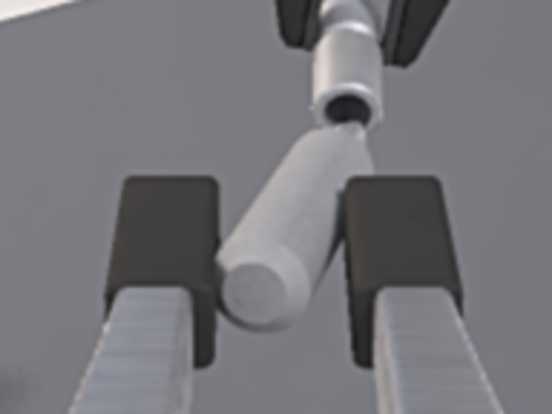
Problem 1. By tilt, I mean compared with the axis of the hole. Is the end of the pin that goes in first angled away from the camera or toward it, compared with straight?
away
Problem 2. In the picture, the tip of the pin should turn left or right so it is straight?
left
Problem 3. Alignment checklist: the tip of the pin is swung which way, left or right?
right
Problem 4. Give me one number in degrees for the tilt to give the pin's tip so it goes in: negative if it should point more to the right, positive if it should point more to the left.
+10°
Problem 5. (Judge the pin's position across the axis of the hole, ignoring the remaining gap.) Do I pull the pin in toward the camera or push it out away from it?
Push it out away from the camera, 1.4 mm.
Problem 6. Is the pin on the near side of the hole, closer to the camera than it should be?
Yes
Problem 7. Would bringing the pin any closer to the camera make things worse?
Yes
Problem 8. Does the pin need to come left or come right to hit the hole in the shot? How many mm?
Left, 1.5 mm
